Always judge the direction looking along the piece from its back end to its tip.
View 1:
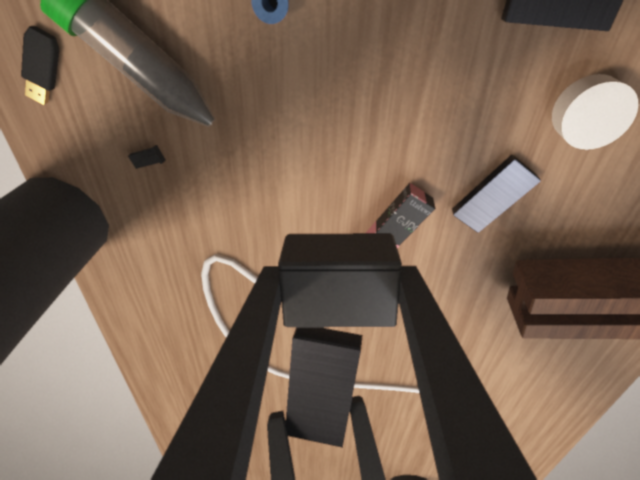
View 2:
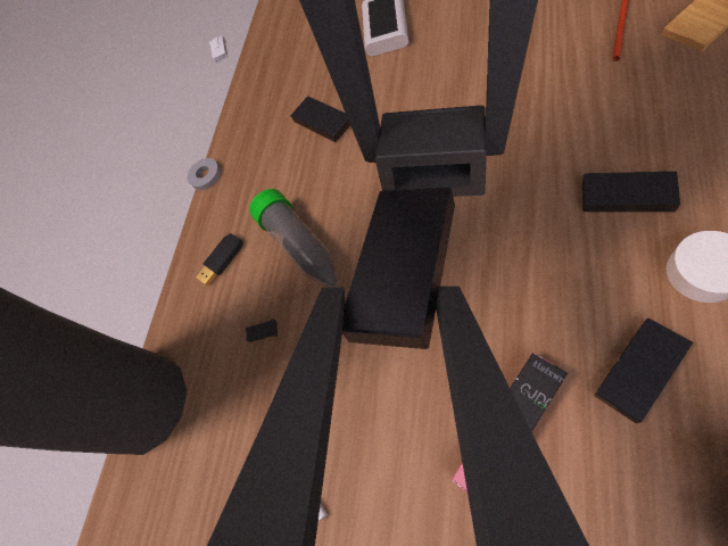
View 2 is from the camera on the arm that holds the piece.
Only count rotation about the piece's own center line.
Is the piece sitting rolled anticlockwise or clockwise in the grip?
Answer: Anticlockwise
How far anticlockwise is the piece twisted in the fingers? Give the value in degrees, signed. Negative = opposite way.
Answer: +16
